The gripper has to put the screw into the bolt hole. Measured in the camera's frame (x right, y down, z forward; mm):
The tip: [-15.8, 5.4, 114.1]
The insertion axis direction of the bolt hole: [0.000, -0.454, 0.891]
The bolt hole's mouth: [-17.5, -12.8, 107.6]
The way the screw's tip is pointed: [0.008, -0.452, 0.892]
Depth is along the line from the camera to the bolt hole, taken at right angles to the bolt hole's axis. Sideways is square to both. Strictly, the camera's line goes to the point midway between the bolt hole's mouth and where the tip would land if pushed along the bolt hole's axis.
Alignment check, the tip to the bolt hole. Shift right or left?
Left
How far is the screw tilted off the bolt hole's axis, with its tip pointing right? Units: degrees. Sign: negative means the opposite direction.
0.5
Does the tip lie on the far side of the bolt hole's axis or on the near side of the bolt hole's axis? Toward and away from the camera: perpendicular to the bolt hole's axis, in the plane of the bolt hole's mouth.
Far side
